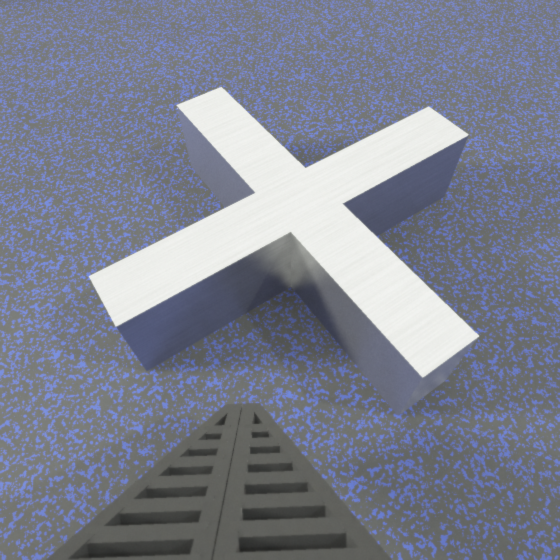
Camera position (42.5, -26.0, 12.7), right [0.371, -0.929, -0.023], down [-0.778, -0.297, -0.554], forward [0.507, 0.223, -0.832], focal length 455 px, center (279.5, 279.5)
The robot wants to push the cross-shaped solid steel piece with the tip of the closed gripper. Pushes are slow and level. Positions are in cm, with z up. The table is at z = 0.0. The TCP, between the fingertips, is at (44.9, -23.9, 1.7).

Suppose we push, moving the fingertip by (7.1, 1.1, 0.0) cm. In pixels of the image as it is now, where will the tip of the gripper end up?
(302, 210)

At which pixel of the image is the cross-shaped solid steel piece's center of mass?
(297, 229)

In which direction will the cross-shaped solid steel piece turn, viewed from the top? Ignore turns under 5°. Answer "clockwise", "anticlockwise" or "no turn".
no turn

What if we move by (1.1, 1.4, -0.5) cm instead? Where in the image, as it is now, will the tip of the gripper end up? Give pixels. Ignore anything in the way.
(215, 379)
